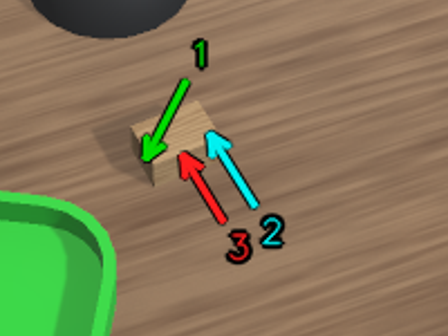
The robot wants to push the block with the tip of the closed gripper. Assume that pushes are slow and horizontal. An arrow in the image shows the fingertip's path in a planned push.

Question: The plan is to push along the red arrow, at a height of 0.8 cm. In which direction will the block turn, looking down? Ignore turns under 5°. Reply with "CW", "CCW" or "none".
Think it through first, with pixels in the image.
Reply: The push goes from (222, 220) to (183, 156).
In the image, it goes mostly up.
The center of mass is at (176, 143).
The push's line passes through the center of mass.
Pushing up, through the center of mass, slides it with almost no turn.
Answer: none
